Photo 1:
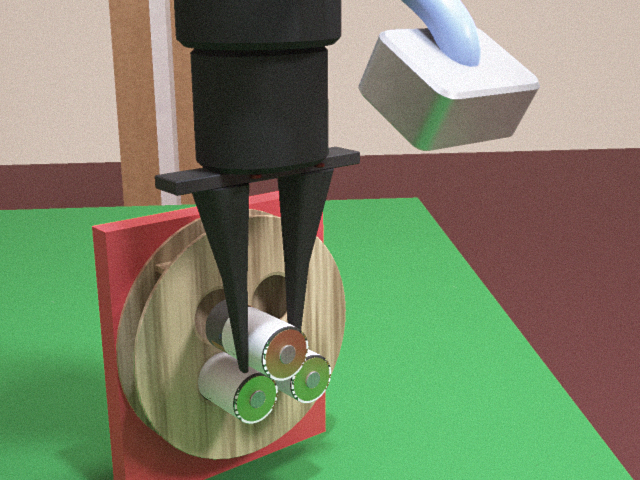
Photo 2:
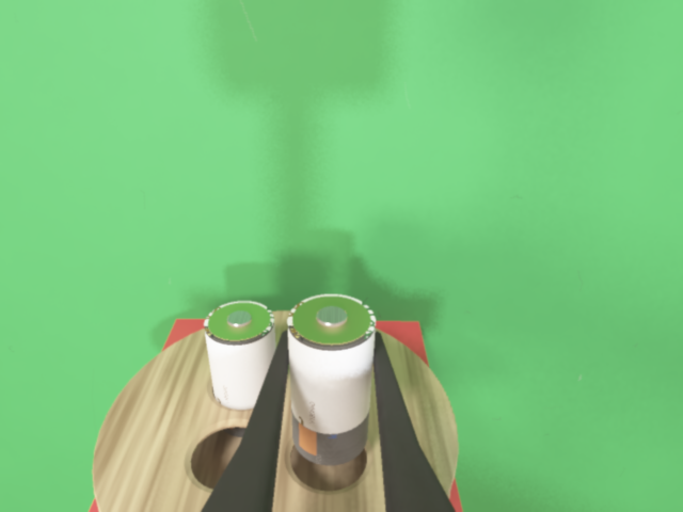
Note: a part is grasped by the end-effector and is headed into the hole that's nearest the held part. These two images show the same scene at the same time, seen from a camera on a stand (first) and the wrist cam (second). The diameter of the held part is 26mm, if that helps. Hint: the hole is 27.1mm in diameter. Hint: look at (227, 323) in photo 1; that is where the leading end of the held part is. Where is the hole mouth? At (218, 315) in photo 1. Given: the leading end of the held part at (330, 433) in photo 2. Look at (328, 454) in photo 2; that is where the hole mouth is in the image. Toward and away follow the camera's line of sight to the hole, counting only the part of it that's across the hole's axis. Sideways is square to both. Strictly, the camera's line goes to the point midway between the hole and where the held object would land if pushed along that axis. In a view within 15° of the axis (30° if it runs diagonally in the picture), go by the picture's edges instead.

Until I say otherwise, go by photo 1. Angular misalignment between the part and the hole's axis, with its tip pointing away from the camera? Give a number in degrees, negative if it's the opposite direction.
0
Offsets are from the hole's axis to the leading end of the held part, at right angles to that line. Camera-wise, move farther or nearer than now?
Nearer
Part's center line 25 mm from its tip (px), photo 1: (255, 338)
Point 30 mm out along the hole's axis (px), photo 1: (252, 332)
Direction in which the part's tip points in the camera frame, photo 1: [-0.62, -0.21, 0.75]
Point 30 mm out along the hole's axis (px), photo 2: (329, 392)
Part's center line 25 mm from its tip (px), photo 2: (330, 380)
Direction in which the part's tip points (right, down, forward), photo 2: [-0.02, 0.86, 0.50]
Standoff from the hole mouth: 8 mm
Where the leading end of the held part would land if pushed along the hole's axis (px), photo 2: (329, 449)
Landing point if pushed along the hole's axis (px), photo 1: (218, 319)
